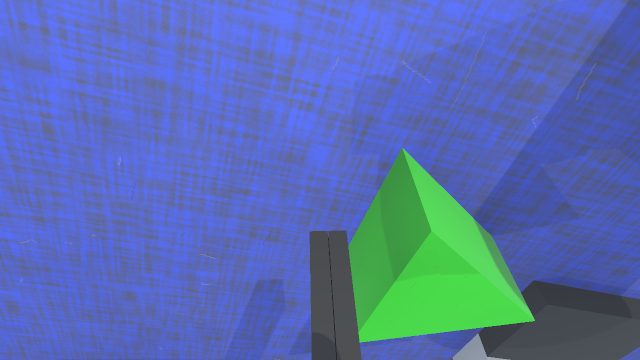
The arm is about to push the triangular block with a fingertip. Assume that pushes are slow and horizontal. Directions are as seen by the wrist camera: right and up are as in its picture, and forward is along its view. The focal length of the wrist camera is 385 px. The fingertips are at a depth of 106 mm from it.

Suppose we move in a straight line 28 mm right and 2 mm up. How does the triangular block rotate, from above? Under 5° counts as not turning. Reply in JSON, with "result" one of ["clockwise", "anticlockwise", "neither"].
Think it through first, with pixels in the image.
The push goes from (327, 255) to (430, 248).
In the image, it goes mostly right.
The center of mass is at (423, 257). Projected to the push's height, it's at (433, 287).
The push's line passes above the center of mass.
Pushing right, above the center of mass, turns it clockwise.
Answer: {"result": "clockwise"}
